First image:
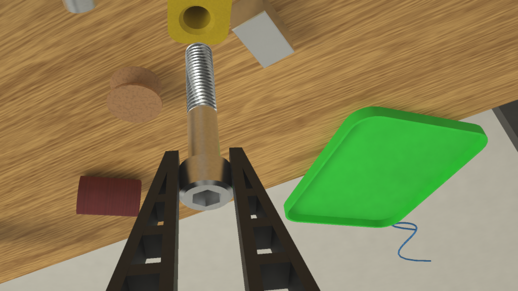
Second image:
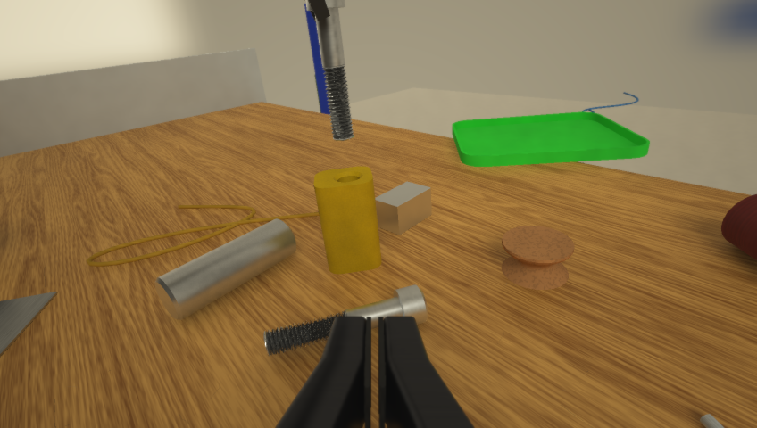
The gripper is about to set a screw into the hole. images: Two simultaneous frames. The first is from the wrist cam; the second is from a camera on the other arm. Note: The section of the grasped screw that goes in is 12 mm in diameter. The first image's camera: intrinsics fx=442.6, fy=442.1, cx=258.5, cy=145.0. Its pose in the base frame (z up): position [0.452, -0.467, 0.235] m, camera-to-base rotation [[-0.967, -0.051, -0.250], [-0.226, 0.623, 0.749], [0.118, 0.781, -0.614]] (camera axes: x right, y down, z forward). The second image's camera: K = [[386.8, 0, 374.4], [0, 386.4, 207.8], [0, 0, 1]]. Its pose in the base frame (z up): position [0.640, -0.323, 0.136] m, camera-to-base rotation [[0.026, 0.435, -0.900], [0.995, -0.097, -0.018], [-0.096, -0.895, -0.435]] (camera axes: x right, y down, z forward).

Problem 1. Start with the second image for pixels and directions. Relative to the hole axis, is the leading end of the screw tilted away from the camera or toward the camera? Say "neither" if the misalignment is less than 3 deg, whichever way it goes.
neither
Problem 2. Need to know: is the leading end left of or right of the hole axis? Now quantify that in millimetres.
right, 0.3 mm
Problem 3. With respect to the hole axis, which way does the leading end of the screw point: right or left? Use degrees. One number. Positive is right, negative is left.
0
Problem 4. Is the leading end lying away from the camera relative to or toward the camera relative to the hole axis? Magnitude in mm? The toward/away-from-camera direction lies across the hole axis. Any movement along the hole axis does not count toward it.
0.0 mm
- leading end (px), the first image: [198, 52]
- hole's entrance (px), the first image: [197, 20]
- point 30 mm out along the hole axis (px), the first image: [199, 62]
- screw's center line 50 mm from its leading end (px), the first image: [203, 139]
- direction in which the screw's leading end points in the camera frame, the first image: [-0.12, -0.78, 0.61]
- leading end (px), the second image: [343, 138]
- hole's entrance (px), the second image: [348, 176]
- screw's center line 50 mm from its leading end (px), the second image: [330, 39]
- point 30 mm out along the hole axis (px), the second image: [341, 125]
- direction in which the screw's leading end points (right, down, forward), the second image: [0.09, 0.90, 0.43]
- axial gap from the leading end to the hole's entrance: 22.8 mm
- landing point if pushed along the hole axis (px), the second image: [348, 176]
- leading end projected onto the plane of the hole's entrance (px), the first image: [197, 20]
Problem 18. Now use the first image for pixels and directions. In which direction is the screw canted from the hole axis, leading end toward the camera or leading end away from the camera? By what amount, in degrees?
0 deg
